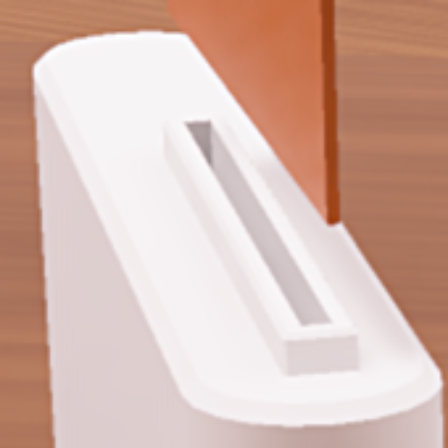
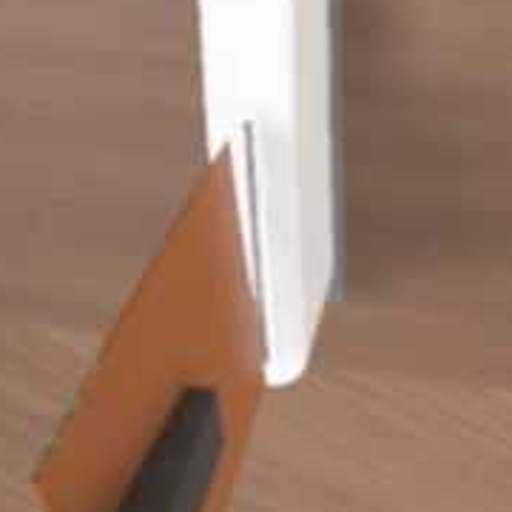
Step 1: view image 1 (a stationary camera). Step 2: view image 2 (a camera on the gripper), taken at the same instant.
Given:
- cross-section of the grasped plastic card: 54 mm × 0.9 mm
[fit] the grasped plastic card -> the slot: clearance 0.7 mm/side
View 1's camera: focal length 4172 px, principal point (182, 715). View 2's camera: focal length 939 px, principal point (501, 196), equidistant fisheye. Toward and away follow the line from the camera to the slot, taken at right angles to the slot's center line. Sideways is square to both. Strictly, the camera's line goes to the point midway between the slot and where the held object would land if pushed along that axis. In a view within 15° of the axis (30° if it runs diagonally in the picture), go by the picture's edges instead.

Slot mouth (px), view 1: (251, 214)
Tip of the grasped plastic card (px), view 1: (247, 111)
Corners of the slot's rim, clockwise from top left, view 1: (182, 121), (210, 119), (333, 323), (300, 326)
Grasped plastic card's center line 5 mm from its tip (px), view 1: (244, 42)
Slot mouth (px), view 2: (256, 250)
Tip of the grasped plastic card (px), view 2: (247, 267)
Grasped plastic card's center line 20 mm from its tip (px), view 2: (221, 328)
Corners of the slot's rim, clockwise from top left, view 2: (241, 119), (253, 120), (271, 363), (260, 362)
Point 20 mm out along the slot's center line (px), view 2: (231, 303)
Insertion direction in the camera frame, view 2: [0.00, -0.43, 0.90]
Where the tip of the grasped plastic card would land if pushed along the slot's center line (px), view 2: (255, 248)
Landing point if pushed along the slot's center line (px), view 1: (250, 212)

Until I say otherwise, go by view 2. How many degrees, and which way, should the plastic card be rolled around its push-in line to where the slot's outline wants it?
3.0° clockwise.

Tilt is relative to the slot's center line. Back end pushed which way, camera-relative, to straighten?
Toward the camera.

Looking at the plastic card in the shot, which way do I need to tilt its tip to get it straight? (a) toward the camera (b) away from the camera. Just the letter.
b
